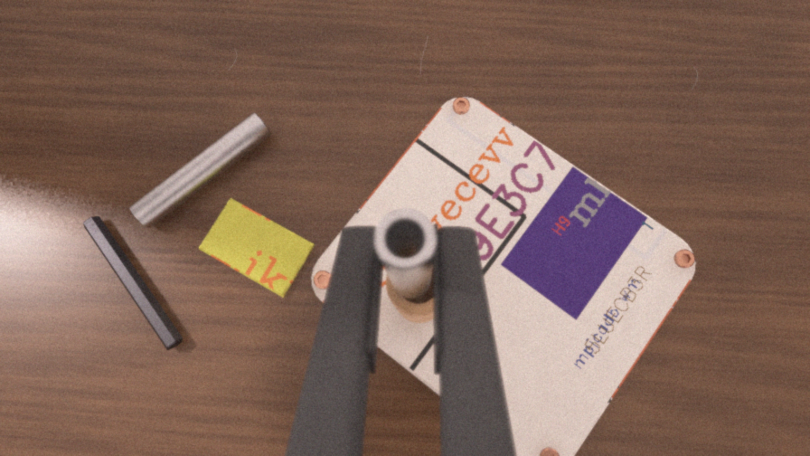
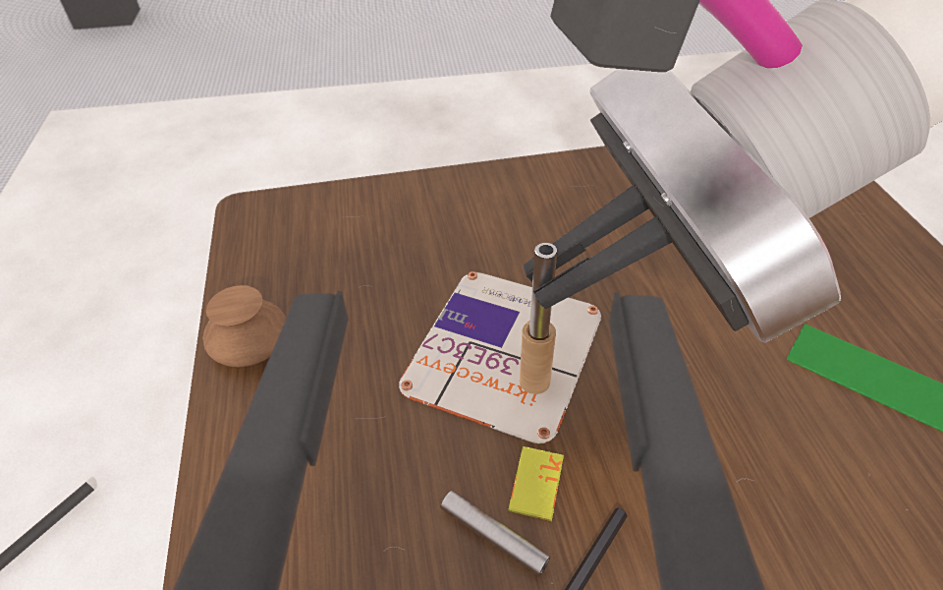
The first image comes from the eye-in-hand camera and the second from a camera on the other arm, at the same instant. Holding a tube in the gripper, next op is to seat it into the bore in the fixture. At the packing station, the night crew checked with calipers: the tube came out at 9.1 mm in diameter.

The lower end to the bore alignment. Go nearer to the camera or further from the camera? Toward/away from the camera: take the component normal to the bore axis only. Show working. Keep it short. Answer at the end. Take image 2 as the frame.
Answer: Lower end at (539, 330), bore at (539, 330)
Gap along the axis ≈ 2.1 mm
Pushed straight in, it lands at (538, 333)
Its miss has a component of 2.9 px nearer to the camera
Scale that way ≈ 1.67 px/mm
Offset = 2.9 / 1.67 = 1.7 mm
Answer: further
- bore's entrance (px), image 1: (418, 282)
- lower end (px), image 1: (411, 278)
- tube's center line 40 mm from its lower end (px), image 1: (406, 249)
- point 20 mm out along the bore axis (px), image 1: (417, 271)
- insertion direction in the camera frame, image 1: [0.04, 0.22, 0.98]
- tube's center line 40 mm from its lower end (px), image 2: (544, 266)
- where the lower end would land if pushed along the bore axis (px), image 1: (411, 279)
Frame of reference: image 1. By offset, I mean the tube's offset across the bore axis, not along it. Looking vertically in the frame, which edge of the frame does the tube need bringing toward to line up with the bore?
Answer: The bottom edge
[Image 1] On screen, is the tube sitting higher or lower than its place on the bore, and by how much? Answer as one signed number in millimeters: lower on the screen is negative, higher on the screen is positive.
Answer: +0.7 mm
